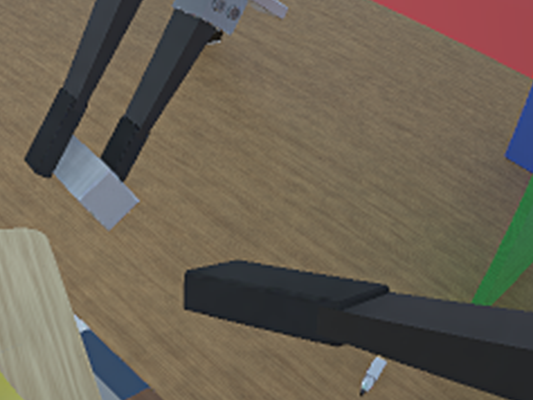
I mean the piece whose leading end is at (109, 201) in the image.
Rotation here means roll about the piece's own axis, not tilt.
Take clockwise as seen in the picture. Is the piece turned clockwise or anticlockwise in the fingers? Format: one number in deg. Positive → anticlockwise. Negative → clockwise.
-21
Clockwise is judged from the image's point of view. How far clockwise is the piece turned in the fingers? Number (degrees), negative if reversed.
21
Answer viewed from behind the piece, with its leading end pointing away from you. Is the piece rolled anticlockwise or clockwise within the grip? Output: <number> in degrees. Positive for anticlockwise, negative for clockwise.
21
